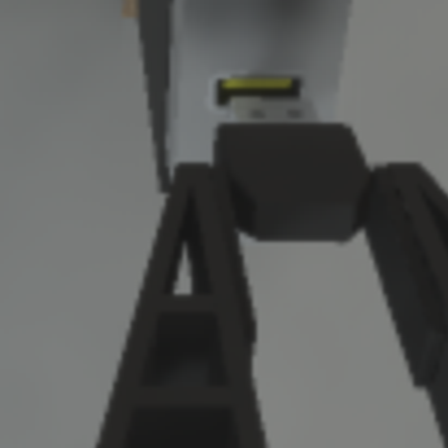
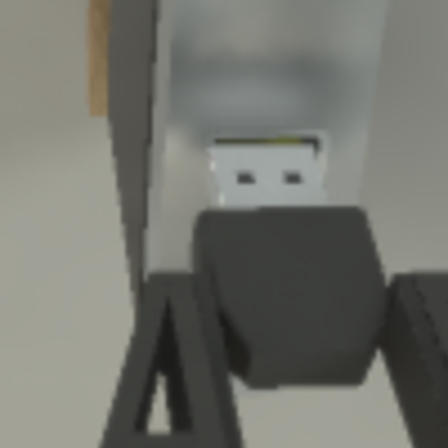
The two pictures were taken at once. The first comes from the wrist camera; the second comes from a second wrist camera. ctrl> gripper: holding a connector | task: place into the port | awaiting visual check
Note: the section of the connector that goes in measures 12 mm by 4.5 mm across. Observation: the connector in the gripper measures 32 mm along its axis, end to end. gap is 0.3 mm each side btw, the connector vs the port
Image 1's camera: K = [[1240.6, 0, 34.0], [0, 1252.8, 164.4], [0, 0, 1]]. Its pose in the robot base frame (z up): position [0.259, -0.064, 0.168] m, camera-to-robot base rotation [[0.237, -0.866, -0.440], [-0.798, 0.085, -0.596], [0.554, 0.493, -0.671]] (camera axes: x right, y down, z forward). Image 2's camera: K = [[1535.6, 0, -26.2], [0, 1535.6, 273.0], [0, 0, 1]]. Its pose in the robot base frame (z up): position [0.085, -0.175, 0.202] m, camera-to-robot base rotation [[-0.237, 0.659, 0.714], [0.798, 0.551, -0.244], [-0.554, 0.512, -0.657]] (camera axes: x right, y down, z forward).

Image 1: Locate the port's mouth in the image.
(258, 91)
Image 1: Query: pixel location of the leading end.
(269, 111)
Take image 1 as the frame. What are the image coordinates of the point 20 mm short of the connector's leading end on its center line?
(289, 177)
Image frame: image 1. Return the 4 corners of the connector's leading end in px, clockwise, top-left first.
(228, 96), (312, 97), (309, 126), (226, 124)
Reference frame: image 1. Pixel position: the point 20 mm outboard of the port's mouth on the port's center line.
(279, 175)
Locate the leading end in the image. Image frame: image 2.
(258, 158)
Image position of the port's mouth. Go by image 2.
(264, 156)
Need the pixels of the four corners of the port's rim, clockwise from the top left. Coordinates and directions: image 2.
(212, 138), (321, 136), (316, 172), (209, 175)
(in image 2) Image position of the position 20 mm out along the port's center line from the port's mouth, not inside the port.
(293, 257)
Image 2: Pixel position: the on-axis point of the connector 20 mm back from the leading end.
(288, 285)
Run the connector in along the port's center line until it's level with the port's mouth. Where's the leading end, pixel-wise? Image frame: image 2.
(254, 145)
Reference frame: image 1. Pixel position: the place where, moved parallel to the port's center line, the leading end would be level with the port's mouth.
(266, 100)
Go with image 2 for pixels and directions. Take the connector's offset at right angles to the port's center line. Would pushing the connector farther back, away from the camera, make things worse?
No
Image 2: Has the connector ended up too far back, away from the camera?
No
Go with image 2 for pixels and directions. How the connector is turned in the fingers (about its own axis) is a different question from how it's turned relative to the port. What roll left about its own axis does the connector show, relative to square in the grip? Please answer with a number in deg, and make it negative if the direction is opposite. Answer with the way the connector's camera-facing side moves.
0
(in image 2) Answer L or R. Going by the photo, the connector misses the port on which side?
L
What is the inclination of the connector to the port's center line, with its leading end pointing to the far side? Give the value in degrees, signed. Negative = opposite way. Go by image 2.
-10
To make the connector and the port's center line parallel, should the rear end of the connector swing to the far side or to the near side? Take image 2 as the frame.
Near side
